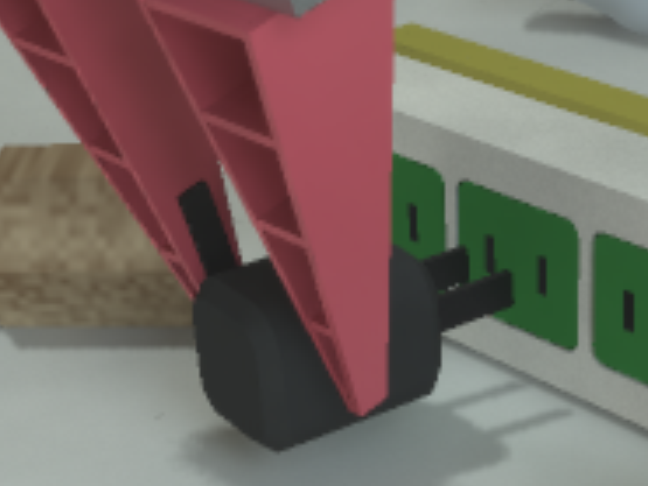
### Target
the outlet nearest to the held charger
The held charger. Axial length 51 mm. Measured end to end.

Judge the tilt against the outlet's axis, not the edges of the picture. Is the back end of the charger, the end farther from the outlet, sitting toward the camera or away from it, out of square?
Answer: Away from it
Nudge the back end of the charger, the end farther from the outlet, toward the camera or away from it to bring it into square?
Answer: Toward the camera
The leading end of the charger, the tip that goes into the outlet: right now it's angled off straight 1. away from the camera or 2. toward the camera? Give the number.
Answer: 2
